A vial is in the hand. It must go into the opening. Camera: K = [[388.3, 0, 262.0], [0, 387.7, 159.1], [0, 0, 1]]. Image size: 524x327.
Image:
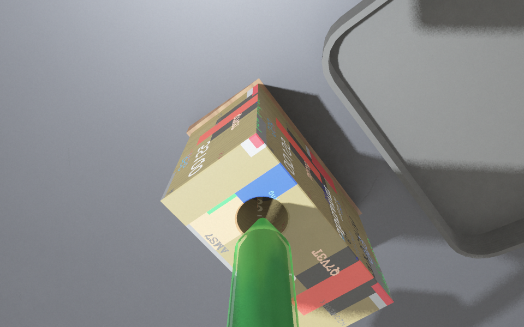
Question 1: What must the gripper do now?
It's lined up and straight, so guide it straight in.
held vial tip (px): (262, 223)
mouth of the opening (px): (262, 219)
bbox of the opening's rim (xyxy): [236, 197, 288, 241]
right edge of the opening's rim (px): (288, 219)
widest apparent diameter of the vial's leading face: 13 px
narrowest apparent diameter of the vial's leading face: 11 px
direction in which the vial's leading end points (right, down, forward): [0.00, -0.42, 0.91]
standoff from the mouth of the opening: 0.20 cm
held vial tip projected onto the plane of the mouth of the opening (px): (262, 219)
